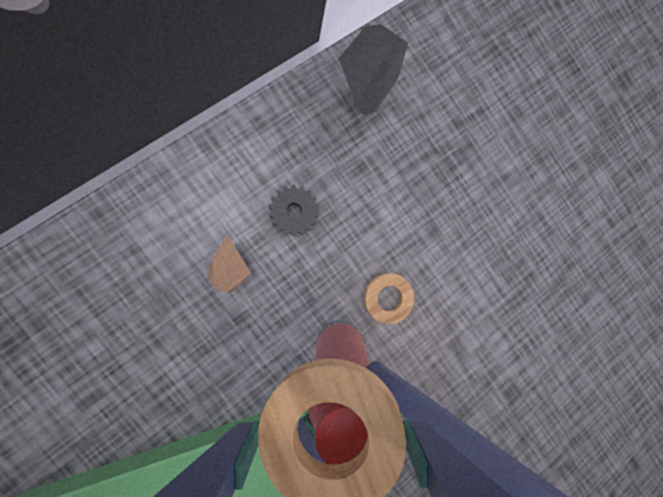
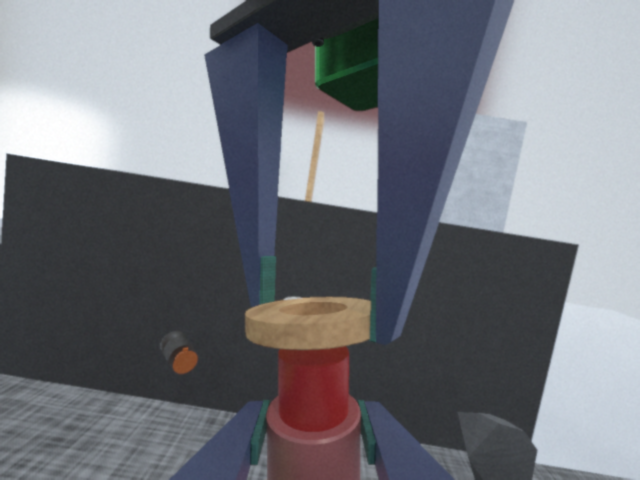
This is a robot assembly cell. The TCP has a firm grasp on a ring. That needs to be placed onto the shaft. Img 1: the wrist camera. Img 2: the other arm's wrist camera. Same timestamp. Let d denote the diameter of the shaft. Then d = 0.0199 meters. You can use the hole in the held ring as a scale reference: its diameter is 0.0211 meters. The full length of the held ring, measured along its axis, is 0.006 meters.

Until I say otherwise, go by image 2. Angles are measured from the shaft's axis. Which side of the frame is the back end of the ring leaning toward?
Left
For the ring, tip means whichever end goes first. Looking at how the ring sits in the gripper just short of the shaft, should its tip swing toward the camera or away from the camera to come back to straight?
Its tip should swing 6° away from the camera.
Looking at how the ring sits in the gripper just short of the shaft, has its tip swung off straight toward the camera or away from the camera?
Its tip has swung 6° toward the camera.
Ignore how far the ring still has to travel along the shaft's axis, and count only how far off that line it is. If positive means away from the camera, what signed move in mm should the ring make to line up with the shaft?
-7.5 mm
